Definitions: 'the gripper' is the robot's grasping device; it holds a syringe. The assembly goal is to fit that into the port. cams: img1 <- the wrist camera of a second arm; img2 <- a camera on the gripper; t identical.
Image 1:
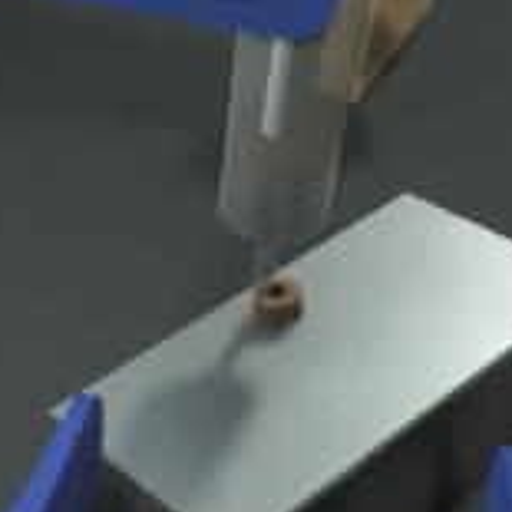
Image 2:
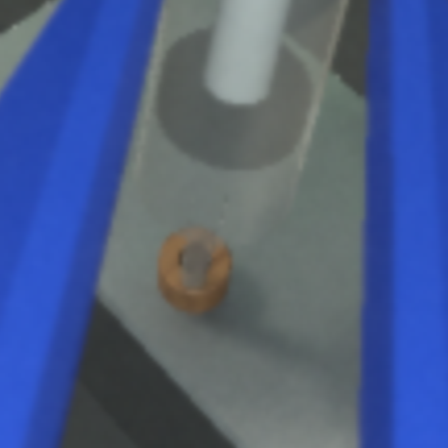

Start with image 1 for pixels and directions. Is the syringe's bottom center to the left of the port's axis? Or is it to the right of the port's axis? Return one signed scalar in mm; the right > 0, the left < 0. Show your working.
Bottom at [261, 289], port at [277, 291]
Gap along the axis ≈ 0.4 mm
Pushed straight in, it lands at [261, 290]
Its miss has a component of 15.6 px to the left
Scale that way ≈ 4.67 px/mm
Offset = 15.6 / 4.67 = 3.3 mm
=> -3.3

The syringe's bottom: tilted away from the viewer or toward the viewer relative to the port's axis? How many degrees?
5° away

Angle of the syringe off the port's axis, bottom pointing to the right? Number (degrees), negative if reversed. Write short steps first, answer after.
Bottom at [261, 289]
50 mm back along its center line: [292, 84]
If it were straight, that would be at [248, 71]
The difference has a component of 43.4 px to the right
At about 5.43 px/mm, that's 43.4 / 5.43 = 8.0 mm
Its back end leans asin(8.0 / 50) = 9° that way, so its bottom points to the left
=> -9

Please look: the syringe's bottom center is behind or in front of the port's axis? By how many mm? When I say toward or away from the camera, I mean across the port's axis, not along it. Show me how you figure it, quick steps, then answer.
Image 1: bottom at [261, 289], port at [277, 291]
Image 2: bottom at [192, 278], port at [195, 258]
Let g be the gap along the axis, d the offset away from image 1's camera, and s the offset to the right in image 1
s ≈ -3.3 mm
In image 1 it looks 0.6 mm out along the axis: 0.81 g + 0.59 d = 0.6
In image 2 it looks -0.1 mm across the axis (right is positive): -0.99 d - 0.12 s = -0.1
Solving: g = 0.4 mm, d = 0.5 mm
=> 0.5 mm behind

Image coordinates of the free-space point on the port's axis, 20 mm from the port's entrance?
[273, 211]

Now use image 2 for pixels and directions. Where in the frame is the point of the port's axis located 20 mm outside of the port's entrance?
[203, 184]

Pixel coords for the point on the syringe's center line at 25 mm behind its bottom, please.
[219, 160]

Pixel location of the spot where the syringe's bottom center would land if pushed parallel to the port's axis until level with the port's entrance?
[192, 279]

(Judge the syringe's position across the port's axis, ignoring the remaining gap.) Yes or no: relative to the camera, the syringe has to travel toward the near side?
No

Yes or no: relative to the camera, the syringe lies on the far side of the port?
No

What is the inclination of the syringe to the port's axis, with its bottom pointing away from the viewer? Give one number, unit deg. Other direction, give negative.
-10

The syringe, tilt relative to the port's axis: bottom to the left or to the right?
left

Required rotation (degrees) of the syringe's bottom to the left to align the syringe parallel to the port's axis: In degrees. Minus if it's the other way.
-4
